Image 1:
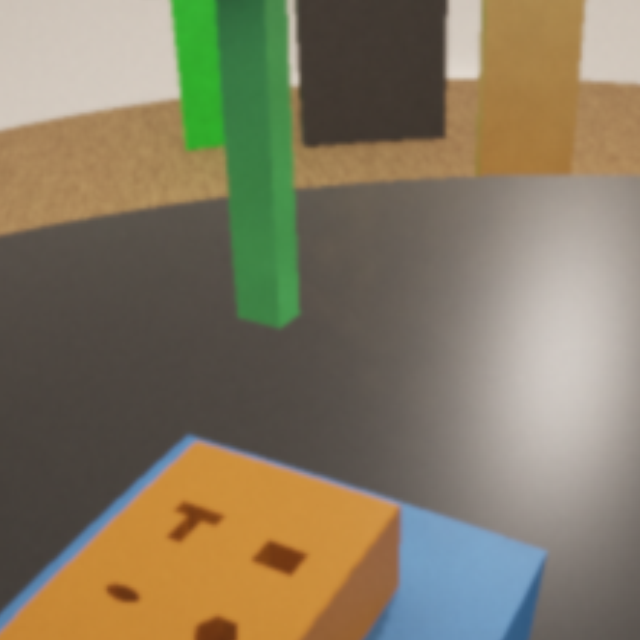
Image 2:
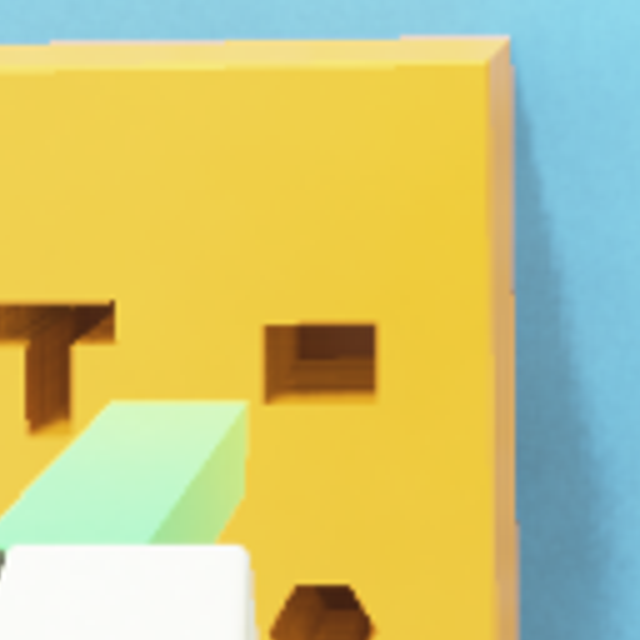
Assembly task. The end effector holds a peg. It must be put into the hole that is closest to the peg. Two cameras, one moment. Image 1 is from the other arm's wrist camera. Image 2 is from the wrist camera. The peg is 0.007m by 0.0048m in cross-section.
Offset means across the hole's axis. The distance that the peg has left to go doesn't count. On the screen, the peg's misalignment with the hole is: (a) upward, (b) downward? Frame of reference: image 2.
(a) upward
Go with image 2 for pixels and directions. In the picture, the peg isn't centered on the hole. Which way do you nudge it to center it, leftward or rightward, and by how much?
Rightward, 1.0 mm
